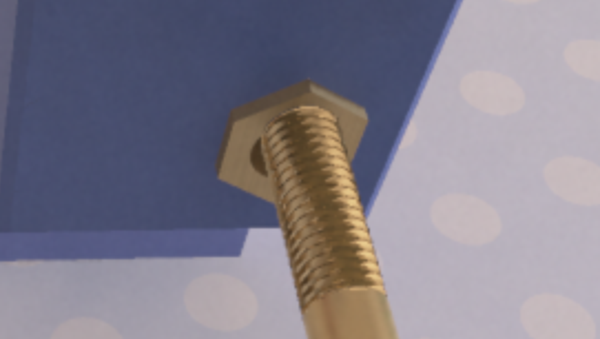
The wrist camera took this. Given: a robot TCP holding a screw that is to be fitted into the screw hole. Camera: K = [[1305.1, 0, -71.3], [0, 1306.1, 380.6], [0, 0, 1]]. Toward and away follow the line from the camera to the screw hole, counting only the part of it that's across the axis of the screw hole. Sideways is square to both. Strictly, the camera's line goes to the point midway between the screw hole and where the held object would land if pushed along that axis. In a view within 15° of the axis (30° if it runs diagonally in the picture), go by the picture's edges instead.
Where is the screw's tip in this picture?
(299, 131)
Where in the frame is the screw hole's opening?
(291, 150)
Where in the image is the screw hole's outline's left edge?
(251, 163)
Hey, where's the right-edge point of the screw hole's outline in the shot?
(332, 136)
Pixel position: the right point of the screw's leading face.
(337, 119)
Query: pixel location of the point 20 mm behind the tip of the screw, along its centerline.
(330, 253)
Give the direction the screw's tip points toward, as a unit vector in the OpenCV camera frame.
[-0.03, -0.83, 0.56]
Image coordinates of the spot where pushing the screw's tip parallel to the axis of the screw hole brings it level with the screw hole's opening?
(293, 111)
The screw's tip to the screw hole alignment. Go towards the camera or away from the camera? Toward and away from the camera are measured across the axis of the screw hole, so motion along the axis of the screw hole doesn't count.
away
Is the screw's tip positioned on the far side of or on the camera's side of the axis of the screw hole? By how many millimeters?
7 mm to the camera's side
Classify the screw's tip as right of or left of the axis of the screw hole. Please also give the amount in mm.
2 mm right
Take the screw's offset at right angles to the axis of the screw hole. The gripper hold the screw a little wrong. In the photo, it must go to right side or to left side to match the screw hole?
Left side
